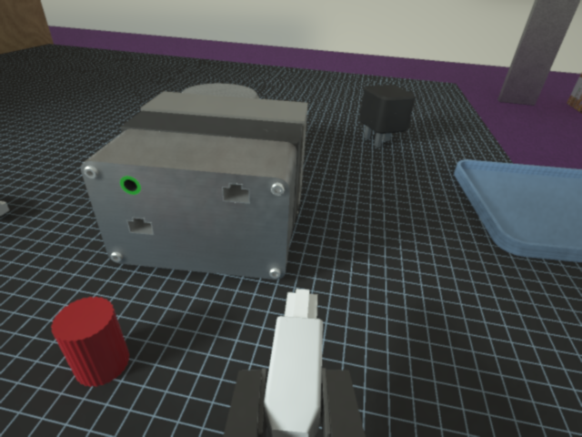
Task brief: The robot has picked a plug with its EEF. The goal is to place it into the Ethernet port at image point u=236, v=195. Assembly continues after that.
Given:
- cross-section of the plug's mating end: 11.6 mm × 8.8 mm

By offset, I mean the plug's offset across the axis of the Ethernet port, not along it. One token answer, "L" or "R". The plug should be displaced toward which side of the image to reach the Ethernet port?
L
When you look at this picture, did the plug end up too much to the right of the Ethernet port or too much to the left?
right
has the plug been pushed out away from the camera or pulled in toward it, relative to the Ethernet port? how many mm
pushed out away from the camera, 10.8 mm
